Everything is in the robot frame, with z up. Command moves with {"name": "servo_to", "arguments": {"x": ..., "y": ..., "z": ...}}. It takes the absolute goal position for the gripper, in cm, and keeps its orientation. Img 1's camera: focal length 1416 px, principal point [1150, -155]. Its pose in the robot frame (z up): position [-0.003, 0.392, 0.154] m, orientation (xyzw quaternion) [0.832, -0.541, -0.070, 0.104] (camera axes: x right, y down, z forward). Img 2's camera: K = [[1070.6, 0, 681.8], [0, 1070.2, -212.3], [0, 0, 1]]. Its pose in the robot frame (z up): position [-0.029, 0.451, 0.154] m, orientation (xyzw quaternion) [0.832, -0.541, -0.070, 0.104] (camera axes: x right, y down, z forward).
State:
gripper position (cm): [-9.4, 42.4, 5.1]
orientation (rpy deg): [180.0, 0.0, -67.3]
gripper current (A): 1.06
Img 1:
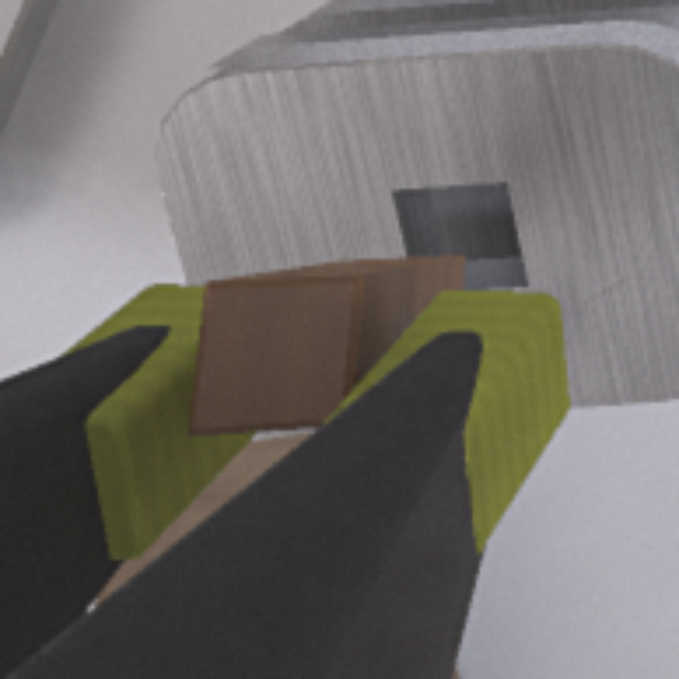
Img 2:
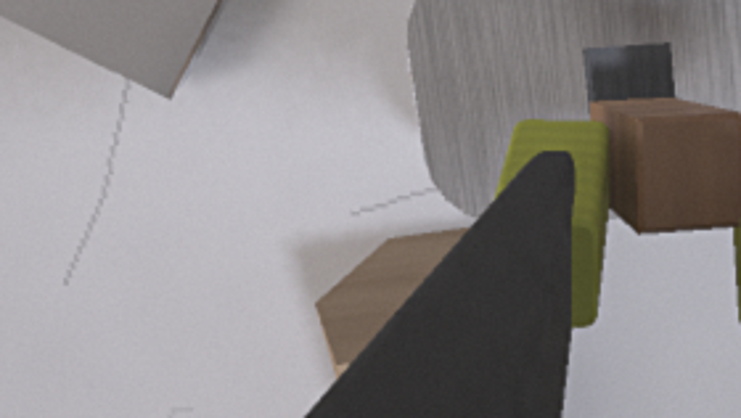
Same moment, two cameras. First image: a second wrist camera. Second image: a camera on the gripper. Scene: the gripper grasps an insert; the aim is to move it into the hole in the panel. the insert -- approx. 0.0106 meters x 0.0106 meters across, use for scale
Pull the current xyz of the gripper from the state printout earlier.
[-9.4, 42.4, 5.1]

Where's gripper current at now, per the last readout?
1.06 A

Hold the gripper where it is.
{"name": "servo_to", "arguments": {"x": -9.4, "y": 42.4, "z": 5.1}}
